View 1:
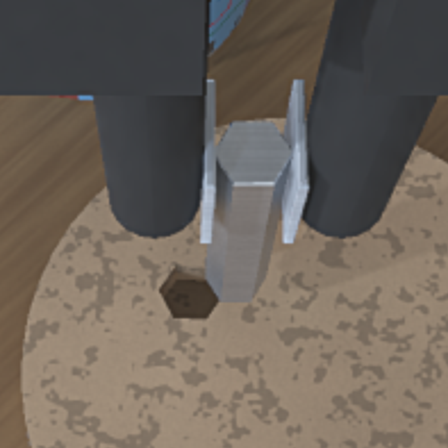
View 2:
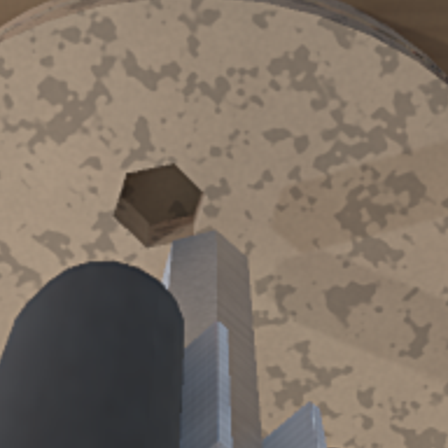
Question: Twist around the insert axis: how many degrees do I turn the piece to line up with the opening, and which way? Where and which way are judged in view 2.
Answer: 3°, clockwise
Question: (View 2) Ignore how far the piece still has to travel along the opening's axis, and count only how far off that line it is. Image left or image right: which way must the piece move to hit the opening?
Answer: Image left
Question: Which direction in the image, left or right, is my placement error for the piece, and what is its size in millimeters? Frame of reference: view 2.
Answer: Right, 5.9 mm
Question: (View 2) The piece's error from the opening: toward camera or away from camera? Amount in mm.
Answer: Away from camera, 4.9 mm.
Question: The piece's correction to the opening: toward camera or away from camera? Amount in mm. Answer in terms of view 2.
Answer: Toward camera, 4.9 mm.
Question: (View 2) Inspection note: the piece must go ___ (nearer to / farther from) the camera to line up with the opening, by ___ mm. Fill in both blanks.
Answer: Nearer to, 4.9 mm
